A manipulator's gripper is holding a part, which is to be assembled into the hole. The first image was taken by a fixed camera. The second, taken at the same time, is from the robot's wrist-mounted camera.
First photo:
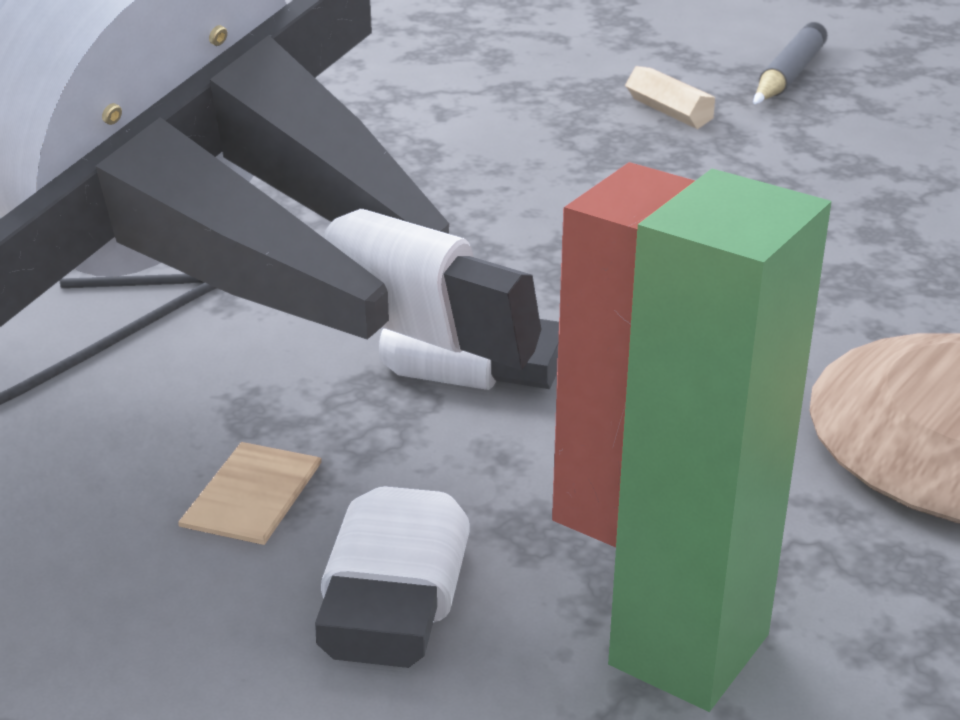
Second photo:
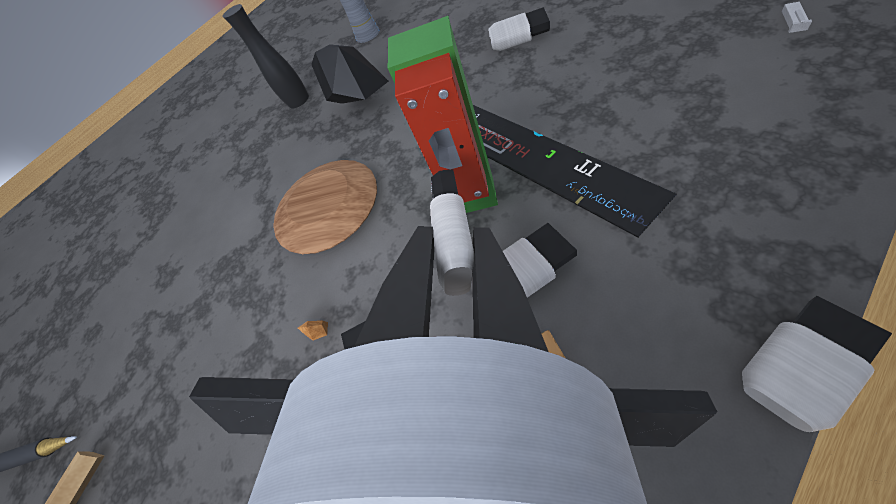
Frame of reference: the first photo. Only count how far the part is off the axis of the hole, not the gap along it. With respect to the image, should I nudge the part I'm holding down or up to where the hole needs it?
up
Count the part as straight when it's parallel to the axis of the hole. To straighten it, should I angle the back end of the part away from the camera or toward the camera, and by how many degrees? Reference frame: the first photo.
Away from the camera, 3 degrees
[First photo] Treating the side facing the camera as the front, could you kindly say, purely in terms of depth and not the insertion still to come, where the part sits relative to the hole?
Behind it
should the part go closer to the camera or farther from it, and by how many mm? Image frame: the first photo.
closer to the camera, 6.2 mm
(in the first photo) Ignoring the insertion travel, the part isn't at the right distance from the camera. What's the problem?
It's too far from the camera.
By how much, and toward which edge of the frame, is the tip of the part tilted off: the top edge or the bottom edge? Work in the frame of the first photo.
2° toward the top edge
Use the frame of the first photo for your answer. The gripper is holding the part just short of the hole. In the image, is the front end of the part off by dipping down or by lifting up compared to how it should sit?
up
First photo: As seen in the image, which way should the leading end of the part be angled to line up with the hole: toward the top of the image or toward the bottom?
bottom
